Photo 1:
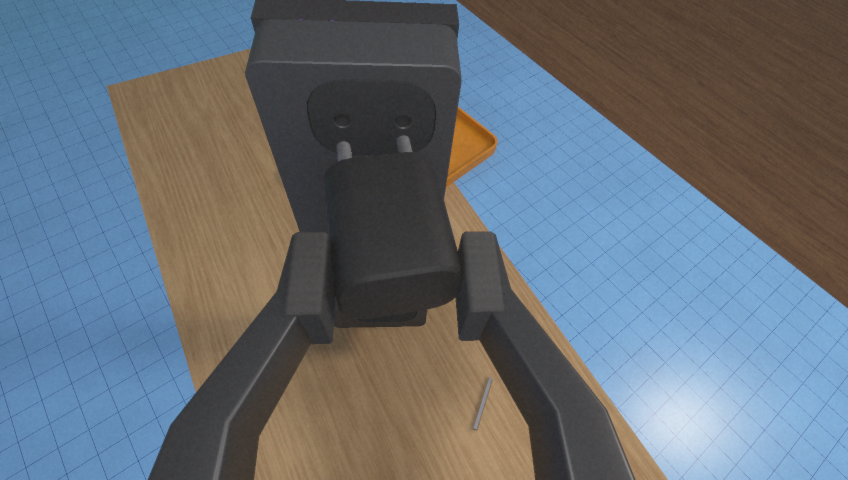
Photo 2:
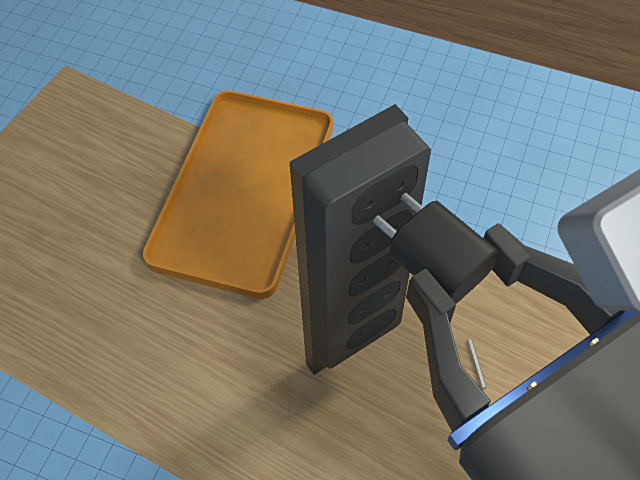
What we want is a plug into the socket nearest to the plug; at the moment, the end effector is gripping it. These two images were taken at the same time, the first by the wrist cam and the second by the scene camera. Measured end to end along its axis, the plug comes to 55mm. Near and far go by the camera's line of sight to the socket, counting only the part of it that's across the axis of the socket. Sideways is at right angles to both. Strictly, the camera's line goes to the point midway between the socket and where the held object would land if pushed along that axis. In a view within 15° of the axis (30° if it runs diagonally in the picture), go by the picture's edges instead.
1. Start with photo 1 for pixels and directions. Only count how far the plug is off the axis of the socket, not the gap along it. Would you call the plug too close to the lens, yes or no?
No
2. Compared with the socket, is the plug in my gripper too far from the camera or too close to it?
It's too far from the camera.
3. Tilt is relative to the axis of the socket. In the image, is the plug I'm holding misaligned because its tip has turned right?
No
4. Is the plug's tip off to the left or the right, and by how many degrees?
The left, 9°
